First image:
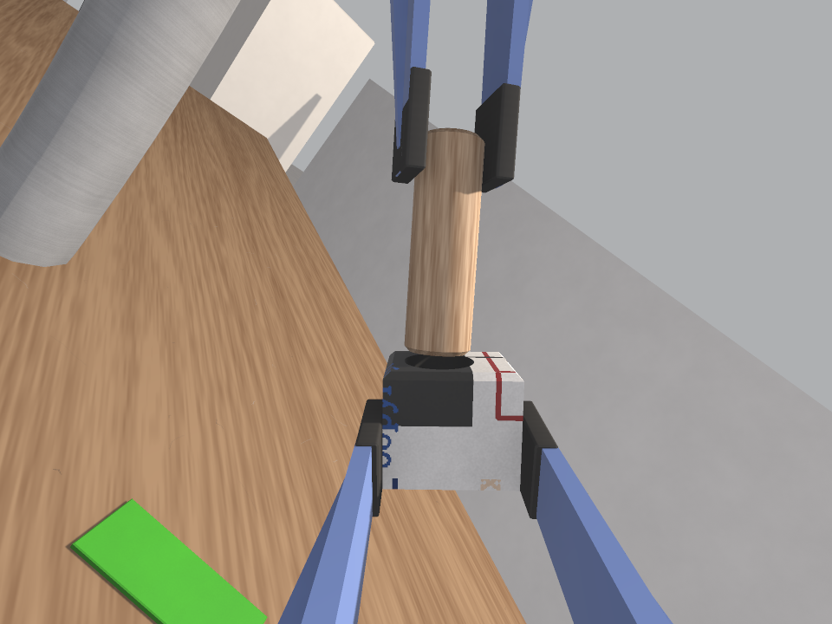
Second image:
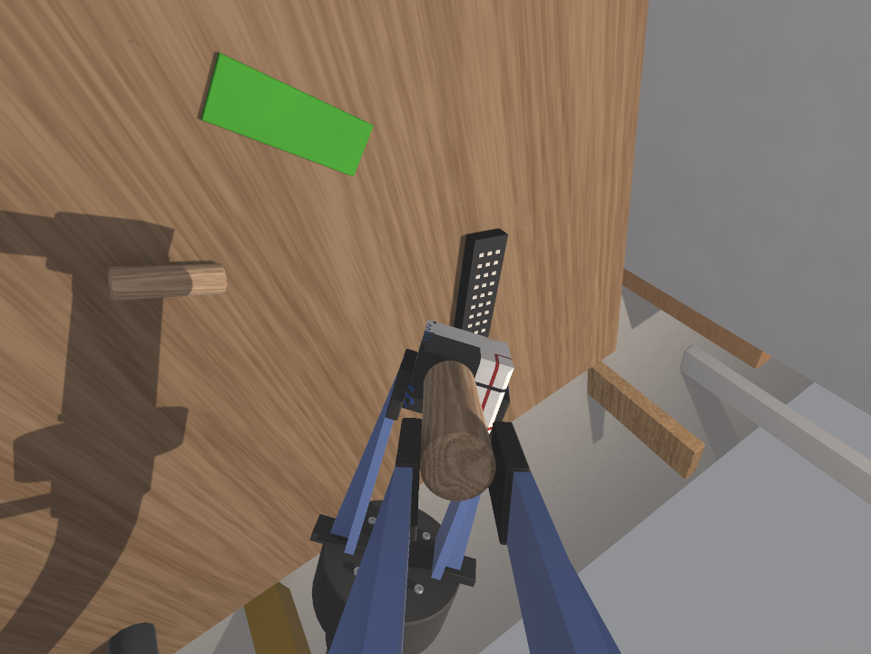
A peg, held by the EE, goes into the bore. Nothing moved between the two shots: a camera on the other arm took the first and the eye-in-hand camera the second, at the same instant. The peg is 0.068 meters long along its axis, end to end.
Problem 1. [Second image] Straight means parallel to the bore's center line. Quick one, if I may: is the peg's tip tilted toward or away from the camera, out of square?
Away
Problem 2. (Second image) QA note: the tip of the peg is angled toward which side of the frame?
Left
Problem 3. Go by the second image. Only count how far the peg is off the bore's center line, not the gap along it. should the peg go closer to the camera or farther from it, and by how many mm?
farther from the camera, 3 mm
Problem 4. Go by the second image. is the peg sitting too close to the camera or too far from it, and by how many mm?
too close to the camera, 3 mm
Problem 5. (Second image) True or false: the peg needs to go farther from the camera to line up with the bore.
True
